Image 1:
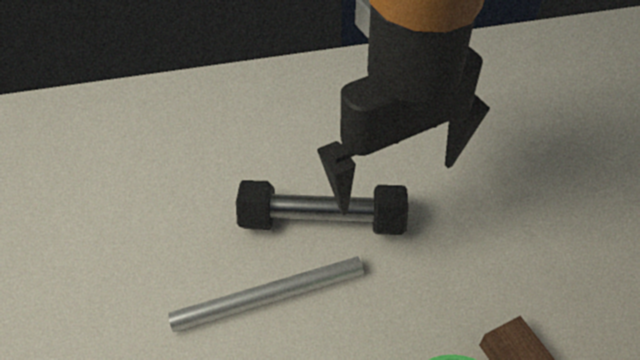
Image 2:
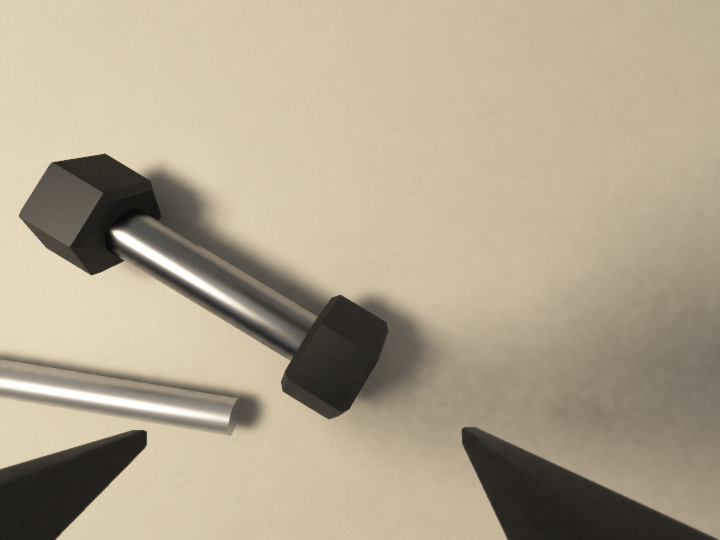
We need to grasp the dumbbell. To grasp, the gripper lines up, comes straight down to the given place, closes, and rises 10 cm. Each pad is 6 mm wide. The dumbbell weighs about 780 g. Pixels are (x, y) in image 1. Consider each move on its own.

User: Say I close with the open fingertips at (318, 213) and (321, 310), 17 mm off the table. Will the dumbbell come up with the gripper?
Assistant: No

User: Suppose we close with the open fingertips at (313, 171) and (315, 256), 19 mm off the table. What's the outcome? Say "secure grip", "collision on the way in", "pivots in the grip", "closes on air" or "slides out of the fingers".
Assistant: secure grip

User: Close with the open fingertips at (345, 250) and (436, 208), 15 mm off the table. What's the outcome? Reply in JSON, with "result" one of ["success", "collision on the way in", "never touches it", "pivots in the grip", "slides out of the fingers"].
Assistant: {"result": "slides out of the fingers"}

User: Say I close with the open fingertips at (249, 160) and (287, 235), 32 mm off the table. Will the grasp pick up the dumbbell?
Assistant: No

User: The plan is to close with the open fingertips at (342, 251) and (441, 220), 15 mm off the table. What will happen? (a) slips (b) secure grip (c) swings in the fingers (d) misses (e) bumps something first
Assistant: a

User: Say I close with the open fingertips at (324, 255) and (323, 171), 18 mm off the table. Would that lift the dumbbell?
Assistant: Yes

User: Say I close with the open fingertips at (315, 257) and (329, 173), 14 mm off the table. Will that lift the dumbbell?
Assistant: Yes.

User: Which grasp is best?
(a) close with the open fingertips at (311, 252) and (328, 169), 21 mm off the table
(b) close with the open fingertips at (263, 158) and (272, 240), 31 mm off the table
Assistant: (a)

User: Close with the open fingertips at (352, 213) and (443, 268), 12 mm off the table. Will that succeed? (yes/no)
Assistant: no

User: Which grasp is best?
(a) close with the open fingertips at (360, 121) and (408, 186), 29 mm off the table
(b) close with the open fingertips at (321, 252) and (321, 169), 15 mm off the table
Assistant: (b)
